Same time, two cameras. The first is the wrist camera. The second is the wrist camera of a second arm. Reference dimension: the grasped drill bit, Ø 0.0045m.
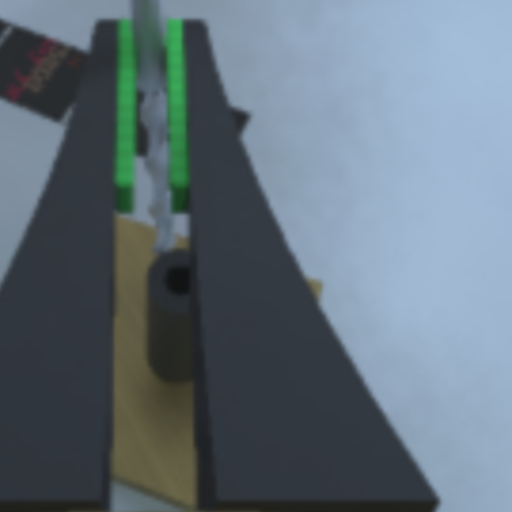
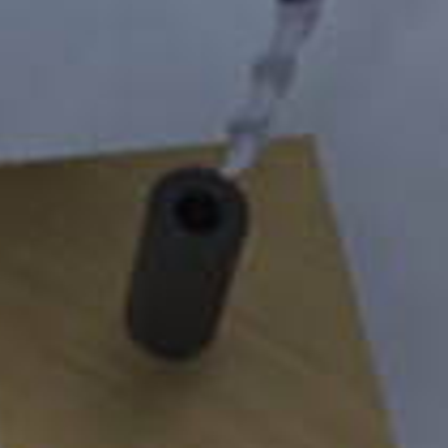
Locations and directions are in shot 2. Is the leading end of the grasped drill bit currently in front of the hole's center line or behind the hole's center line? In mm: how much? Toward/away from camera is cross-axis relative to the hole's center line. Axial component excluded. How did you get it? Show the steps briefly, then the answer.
Shot 2: lower end at (234,161), hole at (198,212)
Shot 1: lower end at (164,245), hole at (180,280)
Let g be the gap along the axis, d the offset away from shot 2's camera, and s the offset to the right in shot 2
s ≈ 2.4 mm
In shot 2 it looks 6.2 mm out along the axis: 0.51 g + 0.86 d - 0.01 s = 6.2
In shot 1 it looks 5.0 mm out along the axis: 0.5 g - 0.66 d + 0.56 s = 5.0
Solving: g = 9.5 mm, d = 1.6 mm
=> Behind, 1.6 mm
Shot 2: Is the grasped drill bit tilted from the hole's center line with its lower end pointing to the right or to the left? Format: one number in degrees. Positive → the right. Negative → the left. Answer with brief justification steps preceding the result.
Lower end at (234,161)
20 mm back along its center line: (276,59)
If it were straight, that would be at (263,58)
The difference has a component of 13.1 px to the right
At about 10.04 px/mm, that's 13.1 / 10.04 = 1.3 mm
Its top leans asin(1.3 / 20) = 4° that way, so its lower end points to the left
=> -4
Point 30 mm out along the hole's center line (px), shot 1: (185,171)
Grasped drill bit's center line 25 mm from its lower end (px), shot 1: (156,145)
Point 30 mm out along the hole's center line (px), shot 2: (237,60)
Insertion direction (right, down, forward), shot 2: [-0.06, 0.63, 0.78]
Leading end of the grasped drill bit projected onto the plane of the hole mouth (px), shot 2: (222,205)
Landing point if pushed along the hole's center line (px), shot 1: (163,277)
